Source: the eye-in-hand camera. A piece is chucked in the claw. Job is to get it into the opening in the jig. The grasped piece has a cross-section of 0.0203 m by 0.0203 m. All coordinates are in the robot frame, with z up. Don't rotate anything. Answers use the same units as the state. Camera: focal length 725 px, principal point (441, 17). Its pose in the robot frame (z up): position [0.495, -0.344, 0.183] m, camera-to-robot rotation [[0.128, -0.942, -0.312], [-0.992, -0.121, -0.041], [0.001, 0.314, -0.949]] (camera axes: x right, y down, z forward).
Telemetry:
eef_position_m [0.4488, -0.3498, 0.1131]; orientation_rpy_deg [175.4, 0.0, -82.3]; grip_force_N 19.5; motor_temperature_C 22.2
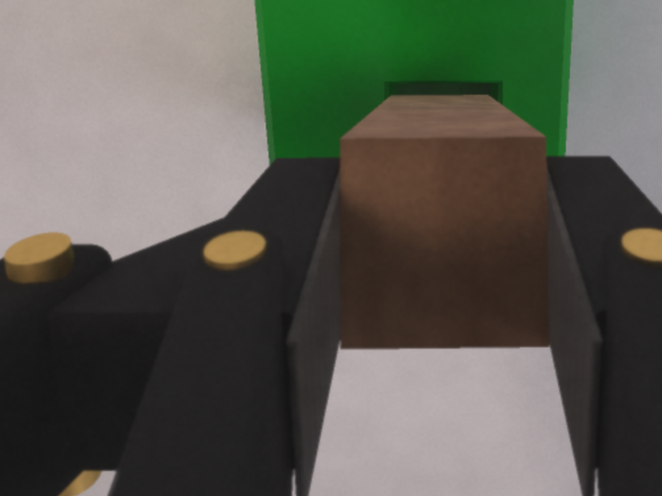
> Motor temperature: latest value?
22.2 C
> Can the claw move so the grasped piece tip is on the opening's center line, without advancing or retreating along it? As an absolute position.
[0.4491, -0.3506, 0.1131]
